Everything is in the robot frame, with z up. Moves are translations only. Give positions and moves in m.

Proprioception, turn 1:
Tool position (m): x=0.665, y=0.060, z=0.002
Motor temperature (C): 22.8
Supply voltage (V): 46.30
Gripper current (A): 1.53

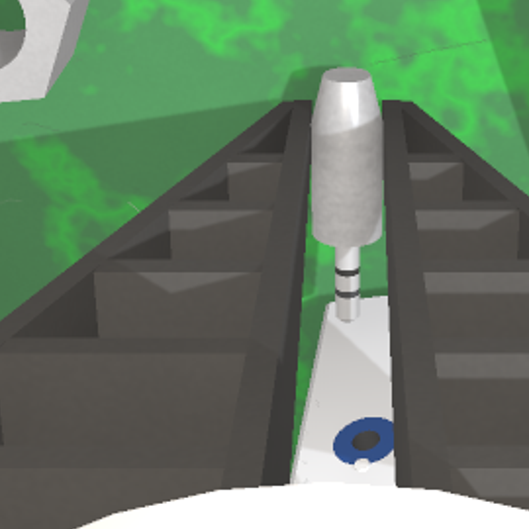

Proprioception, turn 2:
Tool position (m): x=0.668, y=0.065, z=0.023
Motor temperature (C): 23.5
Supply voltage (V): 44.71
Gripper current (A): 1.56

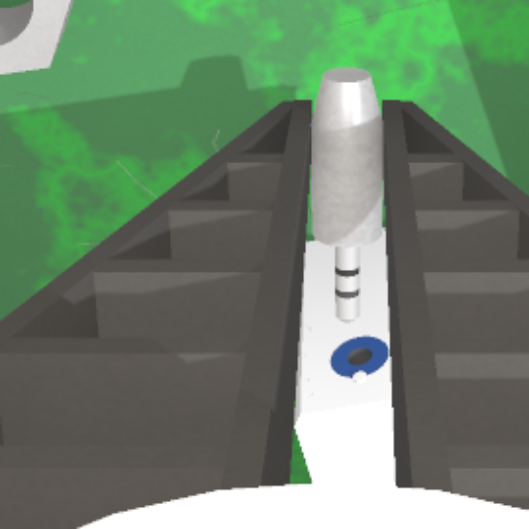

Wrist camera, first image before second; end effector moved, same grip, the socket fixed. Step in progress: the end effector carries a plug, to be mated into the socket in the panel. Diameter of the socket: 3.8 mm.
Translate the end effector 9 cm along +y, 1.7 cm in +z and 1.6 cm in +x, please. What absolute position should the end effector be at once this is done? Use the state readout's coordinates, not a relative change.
x=0.684, y=0.155, z=0.040
